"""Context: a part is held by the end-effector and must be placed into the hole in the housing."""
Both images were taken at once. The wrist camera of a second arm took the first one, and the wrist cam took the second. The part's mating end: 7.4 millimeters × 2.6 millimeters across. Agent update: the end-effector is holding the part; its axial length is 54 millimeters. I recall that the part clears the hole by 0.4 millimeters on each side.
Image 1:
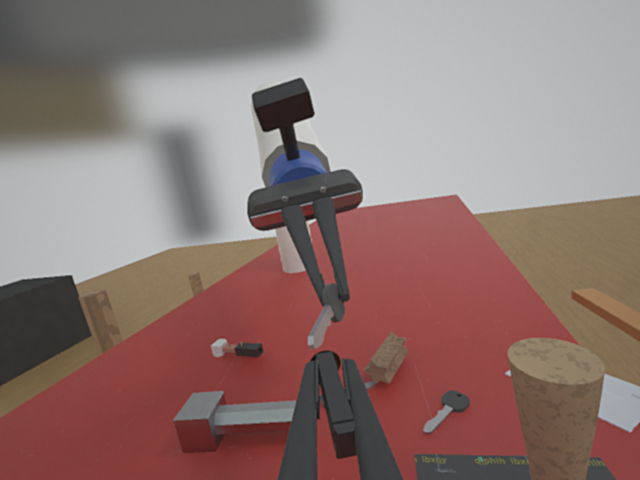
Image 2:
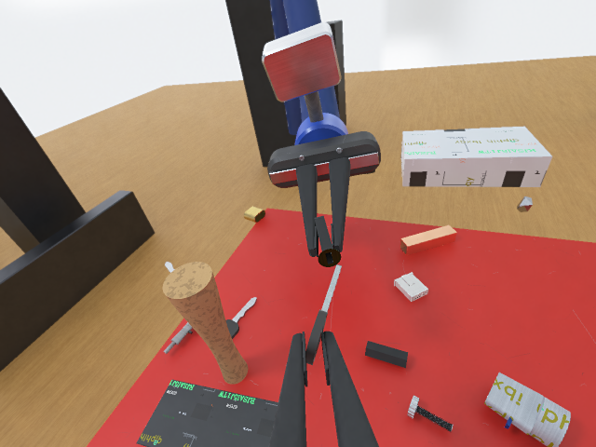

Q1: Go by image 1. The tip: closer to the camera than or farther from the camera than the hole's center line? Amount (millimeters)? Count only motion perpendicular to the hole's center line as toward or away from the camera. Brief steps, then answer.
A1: Image 1: tip at [311, 347], hole at [324, 364]
Image 2: tip at [339, 266], hole at [329, 258]
Let g be the gap along the axis, d the offset away from image 1's camera, and s the offset to the right in image 1
s ≈ -3.6 mm
In image 1 it looks 8.5 mm out along the axis: 0.6 g - 0.8 d - 0.02 s = 8.5
In image 2 it looks 5.5 mm out along the axis: 0.64 g + 0.76 d - 0.12 s = 5.5
Solving: g = 10.8 mm, d = -2.4 mm
Final answer: Closer, 2.4 mm
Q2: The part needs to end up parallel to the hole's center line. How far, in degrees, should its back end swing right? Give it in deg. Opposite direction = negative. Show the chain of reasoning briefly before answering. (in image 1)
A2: Tip at [311, 347]
50 mm back along its center line: [336, 297]
If it were straight, that would be at [300, 298]
The difference has a component of 34.7 px right
At about 1.71 px/mm, that's 34.7 / 1.71 = 20.3 mm
Its back end leans asin(20.3 / 50) = 24° that way, so its tip points left
Final answer: -24
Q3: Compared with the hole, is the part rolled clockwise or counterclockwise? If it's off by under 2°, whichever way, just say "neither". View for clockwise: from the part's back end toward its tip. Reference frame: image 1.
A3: Clockwise
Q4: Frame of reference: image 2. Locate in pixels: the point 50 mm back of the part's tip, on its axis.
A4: [311, 350]
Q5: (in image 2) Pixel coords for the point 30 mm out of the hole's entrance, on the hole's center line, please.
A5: [339, 296]
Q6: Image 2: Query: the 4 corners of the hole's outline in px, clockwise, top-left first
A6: [325, 253], [331, 252], [333, 262], [327, 264]
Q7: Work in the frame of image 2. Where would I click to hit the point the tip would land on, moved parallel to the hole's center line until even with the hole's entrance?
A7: [335, 254]
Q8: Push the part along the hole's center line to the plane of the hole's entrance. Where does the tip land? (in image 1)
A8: [315, 362]
